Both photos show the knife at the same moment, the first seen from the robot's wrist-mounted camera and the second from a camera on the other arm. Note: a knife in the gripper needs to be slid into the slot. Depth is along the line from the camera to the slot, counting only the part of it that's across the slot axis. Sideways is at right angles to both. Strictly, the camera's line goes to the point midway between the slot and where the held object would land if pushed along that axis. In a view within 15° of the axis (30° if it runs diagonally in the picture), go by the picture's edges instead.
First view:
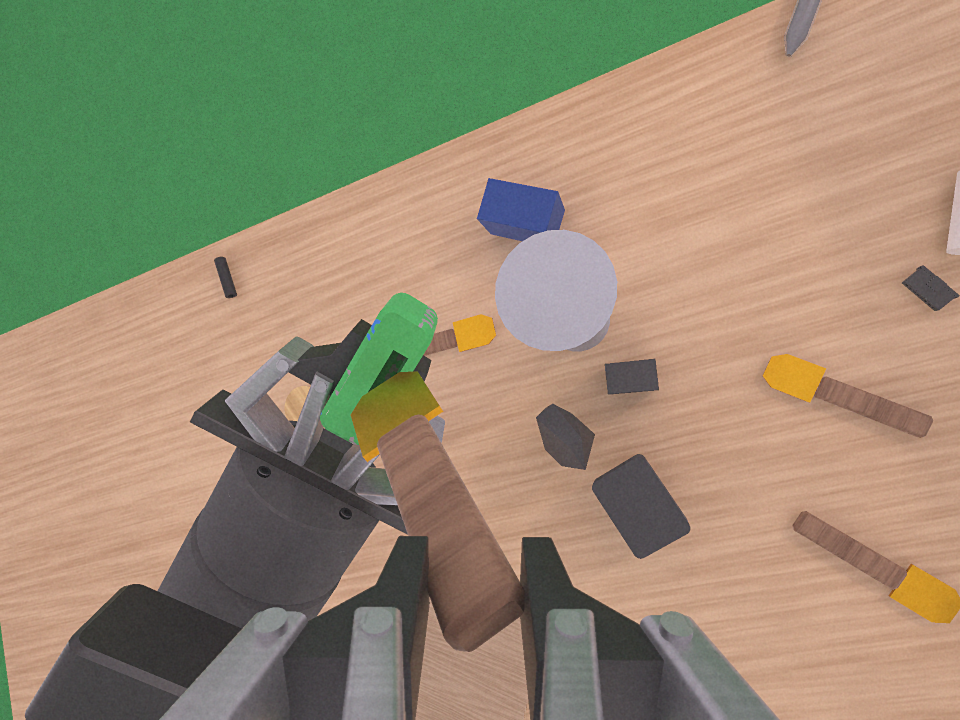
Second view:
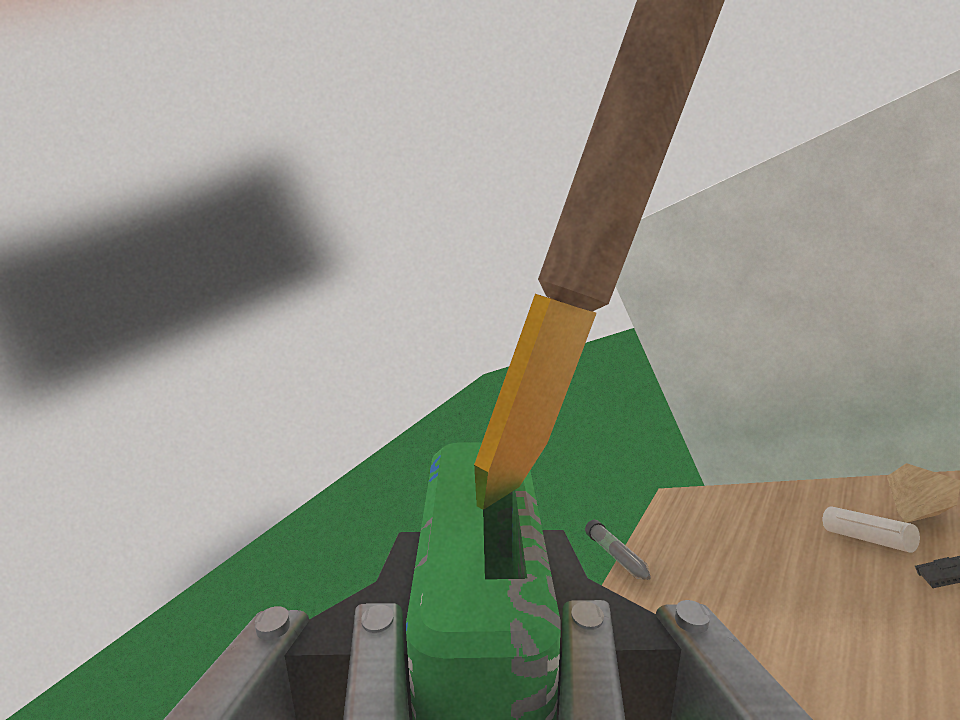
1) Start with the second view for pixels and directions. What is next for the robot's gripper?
Tilt the knife's rear end 19 degrees left and 9 degrees toward the camera, pivoting on its tip. Roll it 30 degrees counterclockwise, as seen from its rear end. Move the knife 0.21 cm toward the camera. Then slide it straight in.

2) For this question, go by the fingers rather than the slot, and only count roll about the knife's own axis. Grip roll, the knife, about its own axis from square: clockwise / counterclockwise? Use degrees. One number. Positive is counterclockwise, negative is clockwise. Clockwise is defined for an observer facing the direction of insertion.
28

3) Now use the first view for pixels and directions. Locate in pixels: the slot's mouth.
(380, 388)

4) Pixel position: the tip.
(381, 385)

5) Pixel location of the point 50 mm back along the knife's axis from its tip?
(417, 465)

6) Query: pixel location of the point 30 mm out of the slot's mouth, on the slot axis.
(361, 426)

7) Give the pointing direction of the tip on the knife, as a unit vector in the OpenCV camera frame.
[-0.35, -0.36, 0.86]

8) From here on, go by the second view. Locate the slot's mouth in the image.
(501, 515)

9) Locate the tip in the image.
(499, 495)

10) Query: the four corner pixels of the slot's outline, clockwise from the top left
(482, 470), (512, 469), (527, 578), (484, 579)

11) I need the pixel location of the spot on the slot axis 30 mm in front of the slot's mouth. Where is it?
(500, 339)

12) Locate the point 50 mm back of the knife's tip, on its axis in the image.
(608, 200)

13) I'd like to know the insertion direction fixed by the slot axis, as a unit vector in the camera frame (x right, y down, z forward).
[0.01, 0.95, 0.31]

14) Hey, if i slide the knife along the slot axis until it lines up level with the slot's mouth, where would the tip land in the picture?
(499, 507)

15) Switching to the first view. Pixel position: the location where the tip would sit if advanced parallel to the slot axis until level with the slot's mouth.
(382, 383)

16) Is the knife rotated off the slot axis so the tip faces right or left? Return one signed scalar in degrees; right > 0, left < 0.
-20

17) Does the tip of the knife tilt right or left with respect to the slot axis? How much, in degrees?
left, 20 degrees

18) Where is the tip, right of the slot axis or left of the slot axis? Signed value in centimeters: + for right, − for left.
0.00
